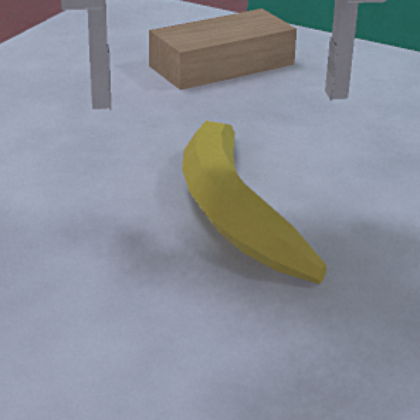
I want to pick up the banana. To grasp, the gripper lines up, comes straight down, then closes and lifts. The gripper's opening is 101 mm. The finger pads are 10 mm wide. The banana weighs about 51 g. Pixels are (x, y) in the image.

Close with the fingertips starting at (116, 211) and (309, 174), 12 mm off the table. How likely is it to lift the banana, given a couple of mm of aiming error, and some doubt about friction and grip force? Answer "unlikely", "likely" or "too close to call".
too close to call
